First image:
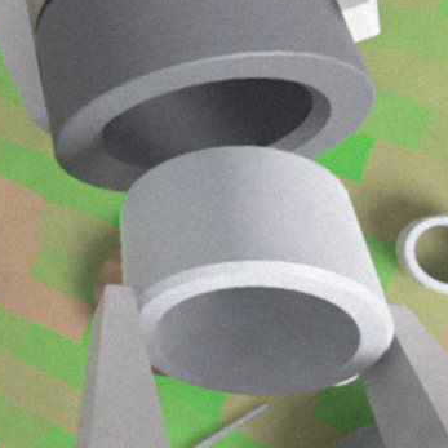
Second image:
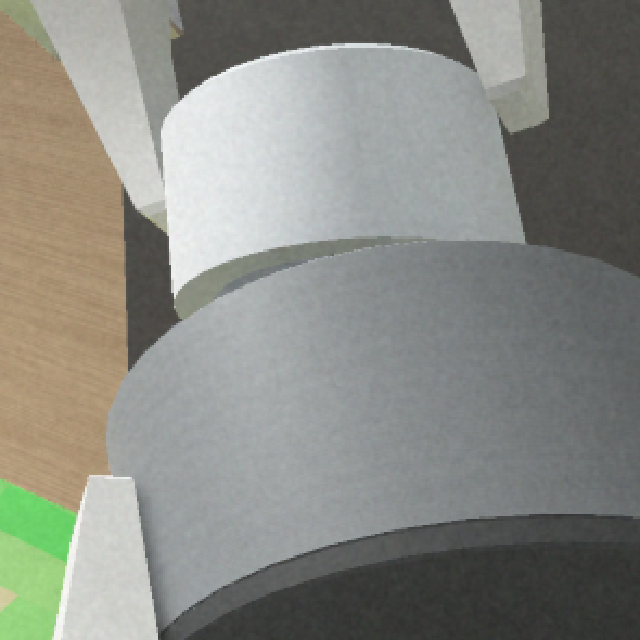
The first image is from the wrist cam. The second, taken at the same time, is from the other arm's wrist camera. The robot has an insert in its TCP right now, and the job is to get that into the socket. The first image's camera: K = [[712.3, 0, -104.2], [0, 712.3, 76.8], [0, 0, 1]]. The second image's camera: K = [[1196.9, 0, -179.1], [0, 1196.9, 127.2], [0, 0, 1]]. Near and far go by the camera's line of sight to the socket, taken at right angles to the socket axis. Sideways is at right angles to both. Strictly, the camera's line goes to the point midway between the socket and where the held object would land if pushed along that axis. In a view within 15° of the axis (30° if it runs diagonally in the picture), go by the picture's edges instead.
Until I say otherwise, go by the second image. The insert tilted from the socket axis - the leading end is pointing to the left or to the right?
left
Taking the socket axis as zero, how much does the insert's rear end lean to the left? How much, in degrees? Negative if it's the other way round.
-9
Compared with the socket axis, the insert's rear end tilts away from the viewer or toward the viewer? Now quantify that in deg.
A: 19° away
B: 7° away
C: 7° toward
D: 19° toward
D
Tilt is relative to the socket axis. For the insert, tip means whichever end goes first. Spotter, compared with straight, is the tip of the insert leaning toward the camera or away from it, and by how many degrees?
Away from the camera, 19°
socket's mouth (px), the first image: (205, 136)
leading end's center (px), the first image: (229, 219)
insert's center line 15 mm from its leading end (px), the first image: (246, 303)
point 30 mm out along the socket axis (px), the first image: (256, 318)
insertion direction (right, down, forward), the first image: [-0.02, -0.85, 0.53]
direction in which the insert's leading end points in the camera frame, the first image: [0.19, -0.65, 0.74]
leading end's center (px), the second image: (345, 299)
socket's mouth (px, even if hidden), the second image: (387, 423)
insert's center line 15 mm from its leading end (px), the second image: (325, 165)
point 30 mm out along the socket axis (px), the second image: (312, 191)
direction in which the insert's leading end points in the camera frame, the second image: [-0.06, 0.89, -0.45]
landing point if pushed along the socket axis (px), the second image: (385, 423)
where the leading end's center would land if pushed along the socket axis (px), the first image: (206, 136)
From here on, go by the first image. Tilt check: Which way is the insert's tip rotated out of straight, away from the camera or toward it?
The tip is rotated 20° away from the camera.
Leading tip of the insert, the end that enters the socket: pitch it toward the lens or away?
Toward the lens
